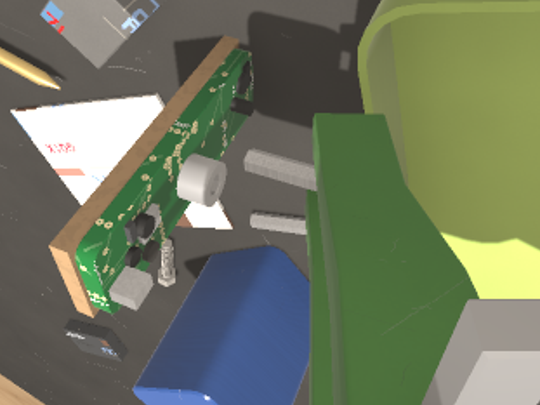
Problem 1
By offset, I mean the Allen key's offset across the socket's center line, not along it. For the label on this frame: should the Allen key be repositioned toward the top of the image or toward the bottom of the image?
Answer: Bottom
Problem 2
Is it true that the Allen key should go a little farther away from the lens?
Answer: Yes
